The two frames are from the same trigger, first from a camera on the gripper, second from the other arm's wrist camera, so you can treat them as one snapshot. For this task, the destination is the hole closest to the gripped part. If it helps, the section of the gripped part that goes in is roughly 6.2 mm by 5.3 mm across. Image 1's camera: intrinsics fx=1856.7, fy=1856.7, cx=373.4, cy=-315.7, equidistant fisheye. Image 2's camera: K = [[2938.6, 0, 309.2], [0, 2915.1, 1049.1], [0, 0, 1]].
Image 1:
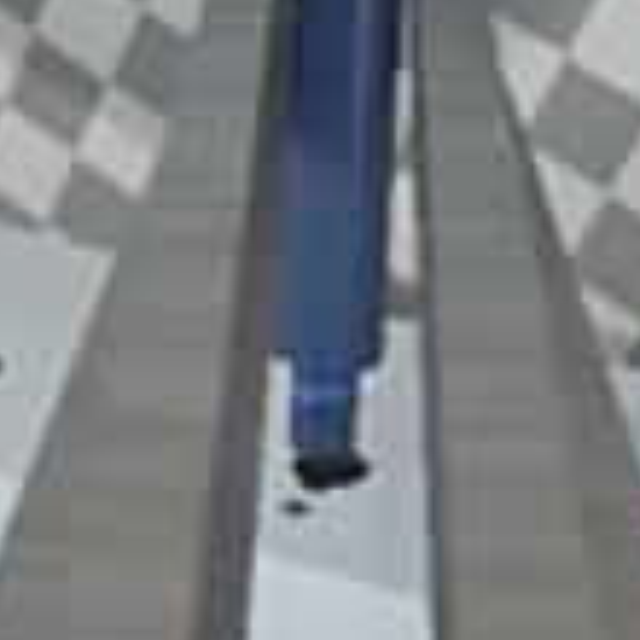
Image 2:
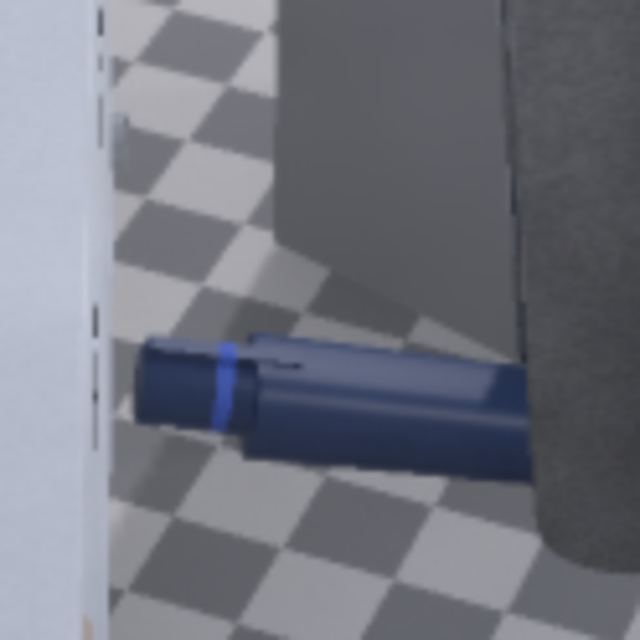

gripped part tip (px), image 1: [321, 445]
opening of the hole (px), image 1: [330, 467]
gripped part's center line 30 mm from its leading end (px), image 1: [345, 63]
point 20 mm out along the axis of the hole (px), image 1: [340, 239]
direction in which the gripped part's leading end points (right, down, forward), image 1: [-0.06, 1.00, -0.05]
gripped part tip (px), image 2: [138, 383]
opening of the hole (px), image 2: [95, 403]
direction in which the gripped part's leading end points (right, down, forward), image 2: [-0.97, -0.06, -0.22]
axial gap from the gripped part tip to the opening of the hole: 2.8 mm
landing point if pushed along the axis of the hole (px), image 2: [94, 383]
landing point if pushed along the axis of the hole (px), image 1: [320, 476]

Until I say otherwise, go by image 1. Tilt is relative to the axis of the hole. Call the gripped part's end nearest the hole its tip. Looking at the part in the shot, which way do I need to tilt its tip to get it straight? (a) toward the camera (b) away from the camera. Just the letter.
b

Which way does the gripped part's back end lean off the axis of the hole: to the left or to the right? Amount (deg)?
right, 1°

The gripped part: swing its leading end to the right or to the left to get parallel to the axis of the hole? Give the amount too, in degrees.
right, 1°

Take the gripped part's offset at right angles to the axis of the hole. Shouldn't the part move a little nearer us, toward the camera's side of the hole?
No

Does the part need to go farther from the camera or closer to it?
Farther from the camera, by 1.3 mm.
